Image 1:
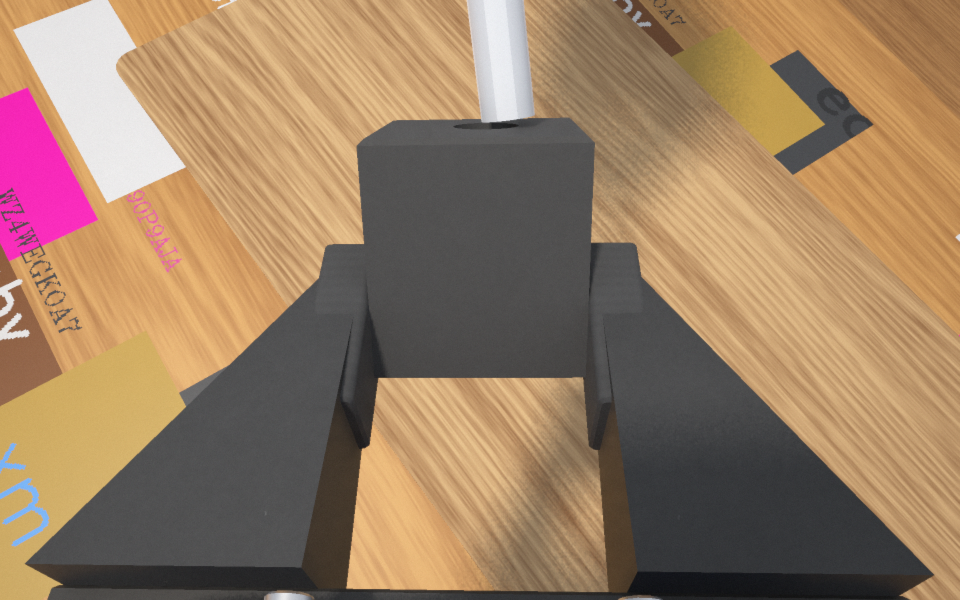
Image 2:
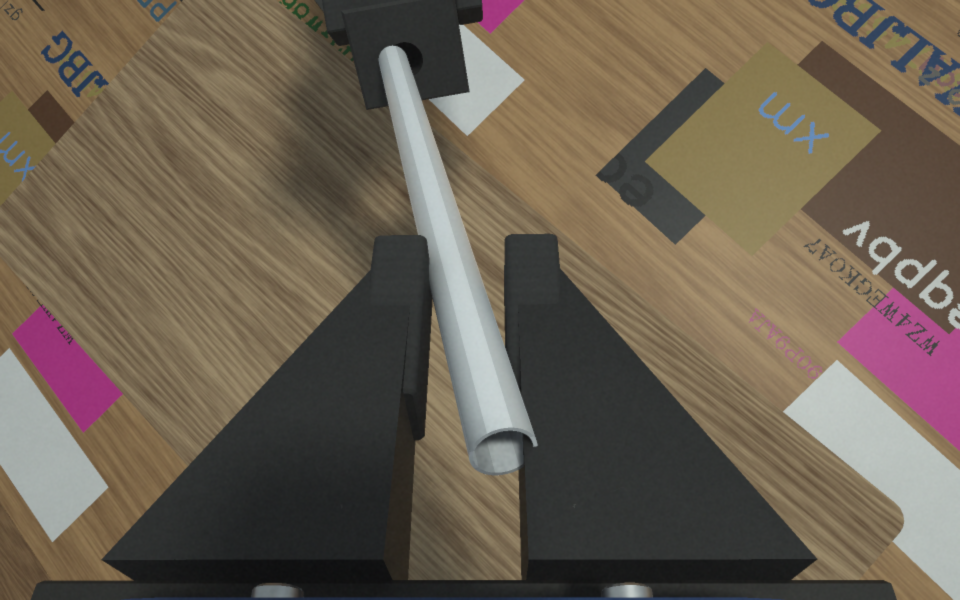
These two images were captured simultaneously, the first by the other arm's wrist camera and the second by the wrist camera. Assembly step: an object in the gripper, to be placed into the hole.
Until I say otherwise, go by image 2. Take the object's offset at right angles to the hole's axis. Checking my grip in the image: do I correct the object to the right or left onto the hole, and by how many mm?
Right, 3.7 mm
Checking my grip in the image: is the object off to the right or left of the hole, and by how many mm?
Left, 3.7 mm
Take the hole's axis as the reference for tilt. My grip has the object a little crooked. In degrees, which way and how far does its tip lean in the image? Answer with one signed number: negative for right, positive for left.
6.2°
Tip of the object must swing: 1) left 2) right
2
